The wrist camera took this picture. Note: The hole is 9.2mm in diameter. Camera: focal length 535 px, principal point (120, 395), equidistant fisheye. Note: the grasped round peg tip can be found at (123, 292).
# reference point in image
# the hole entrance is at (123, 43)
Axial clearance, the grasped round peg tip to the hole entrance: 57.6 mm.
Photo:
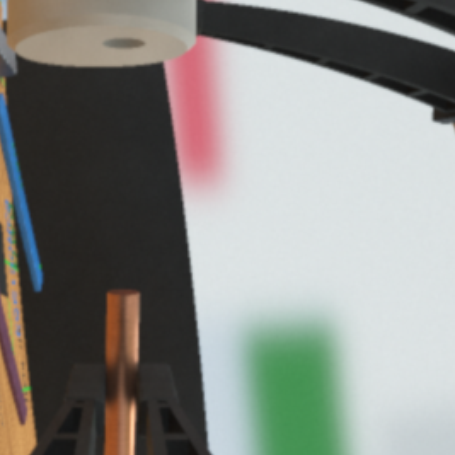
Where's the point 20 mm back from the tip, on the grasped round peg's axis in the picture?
(121, 370)

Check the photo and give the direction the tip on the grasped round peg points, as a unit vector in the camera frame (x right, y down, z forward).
[0.02, -0.93, -0.37]

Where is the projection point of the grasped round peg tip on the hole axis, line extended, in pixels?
(123, 300)

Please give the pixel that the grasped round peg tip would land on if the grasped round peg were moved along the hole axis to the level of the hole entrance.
(123, 53)

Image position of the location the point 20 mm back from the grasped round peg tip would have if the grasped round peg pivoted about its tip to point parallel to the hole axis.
(123, 370)

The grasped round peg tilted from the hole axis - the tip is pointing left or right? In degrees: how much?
1.2° right

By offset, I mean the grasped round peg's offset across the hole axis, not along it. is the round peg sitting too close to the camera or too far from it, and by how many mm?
too far from the camera, 9.0 mm

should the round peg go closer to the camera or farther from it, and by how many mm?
closer to the camera, 9.0 mm

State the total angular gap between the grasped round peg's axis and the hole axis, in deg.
1.5
